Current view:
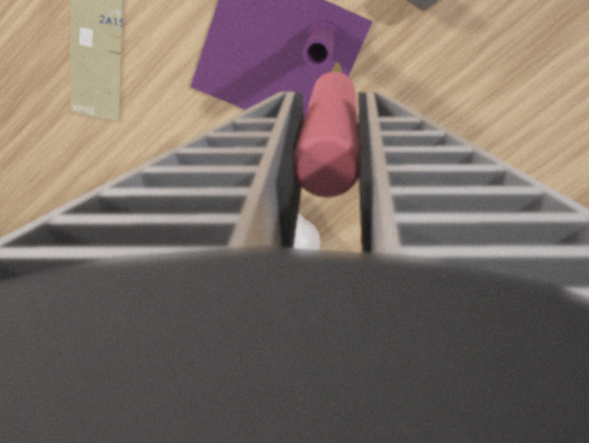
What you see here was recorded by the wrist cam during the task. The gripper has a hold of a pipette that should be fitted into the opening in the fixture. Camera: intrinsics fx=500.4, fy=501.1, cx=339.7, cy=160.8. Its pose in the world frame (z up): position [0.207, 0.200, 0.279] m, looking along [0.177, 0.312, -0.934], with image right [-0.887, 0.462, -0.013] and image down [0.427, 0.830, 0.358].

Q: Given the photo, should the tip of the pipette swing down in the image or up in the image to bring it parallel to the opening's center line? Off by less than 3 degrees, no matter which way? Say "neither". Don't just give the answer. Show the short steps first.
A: Tip at [337, 64]
50 mm back along its center line: [334, 94]
If it were straight, that would be at [334, 96]
The difference has a component of 1.5 px up in the image
At about 3.53 px/mm, that's 1.5 / 3.53 = 0.4 mm
Its back end leans asin(0.4 / 50) = 0° that way
Answer: neither
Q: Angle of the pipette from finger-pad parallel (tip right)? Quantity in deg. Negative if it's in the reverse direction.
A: 0
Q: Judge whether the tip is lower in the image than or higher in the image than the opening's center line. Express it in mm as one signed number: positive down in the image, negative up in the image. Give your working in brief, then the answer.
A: Tip at [337, 64], opening at [317, 53]
Gap along the axis ≈ 28.4 mm
Pushed straight in, it lands at [338, 52]
Its miss has a component of 0.9 px up in the image
Scale that way ≈ 2.38 px/mm
Offset = 0.9 / 2.38 = 0.4 mm
Answer: -0.4
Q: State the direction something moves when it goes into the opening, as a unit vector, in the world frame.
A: [0.00, 0.00, -1.00]
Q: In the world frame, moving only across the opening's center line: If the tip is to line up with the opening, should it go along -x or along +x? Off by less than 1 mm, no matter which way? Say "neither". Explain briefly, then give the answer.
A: Move right ≈ -9.1 mm, along [-0.89, 0.46, 0.00]
Move down in the image ≈ 0.4 mm, along [0.46, 0.89, 0.00]
x: -9.1 × -0.89 + 0.4 × 0.46 = 8.3 mm
Answer: +x
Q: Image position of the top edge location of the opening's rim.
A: [317, 42]
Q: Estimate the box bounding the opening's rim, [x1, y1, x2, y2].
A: [306, 42, 327, 64]
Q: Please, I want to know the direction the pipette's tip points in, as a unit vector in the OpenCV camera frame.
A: [0.01, -0.35, 0.94]
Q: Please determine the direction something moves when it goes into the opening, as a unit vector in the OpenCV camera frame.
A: [0.01, -0.36, 0.93]
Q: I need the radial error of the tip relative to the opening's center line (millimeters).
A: 9.1
